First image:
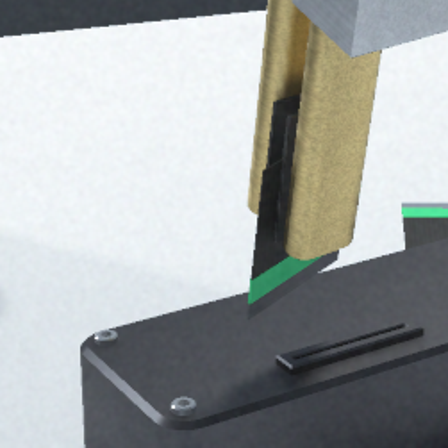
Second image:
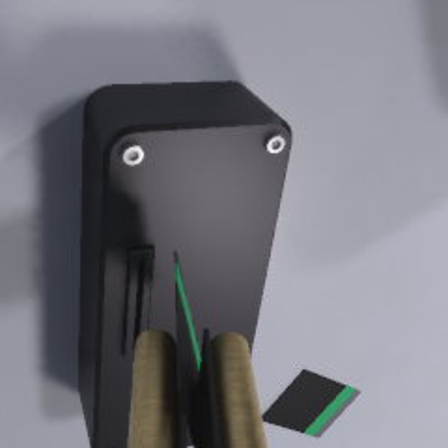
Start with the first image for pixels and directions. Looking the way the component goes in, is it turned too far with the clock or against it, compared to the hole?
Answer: Against it
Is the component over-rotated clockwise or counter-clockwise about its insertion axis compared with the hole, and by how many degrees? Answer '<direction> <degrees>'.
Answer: counter-clockwise 16.0
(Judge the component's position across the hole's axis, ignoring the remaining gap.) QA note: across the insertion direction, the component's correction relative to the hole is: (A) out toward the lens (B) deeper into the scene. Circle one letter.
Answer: A
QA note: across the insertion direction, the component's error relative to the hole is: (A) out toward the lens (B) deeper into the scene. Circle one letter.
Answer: B
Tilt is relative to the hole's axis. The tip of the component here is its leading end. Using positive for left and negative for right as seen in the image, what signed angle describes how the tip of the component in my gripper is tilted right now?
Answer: 6.1°
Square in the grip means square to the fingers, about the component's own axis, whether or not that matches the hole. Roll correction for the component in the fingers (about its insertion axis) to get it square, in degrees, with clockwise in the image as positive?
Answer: 15.6°
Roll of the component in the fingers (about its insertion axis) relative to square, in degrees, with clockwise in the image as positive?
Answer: -15.6°
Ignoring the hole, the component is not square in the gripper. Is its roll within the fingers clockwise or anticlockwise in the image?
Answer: Anticlockwise
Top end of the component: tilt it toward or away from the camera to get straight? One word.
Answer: away
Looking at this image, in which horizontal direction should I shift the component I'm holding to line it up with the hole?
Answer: To the right.
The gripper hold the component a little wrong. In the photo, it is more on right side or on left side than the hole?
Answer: Left side
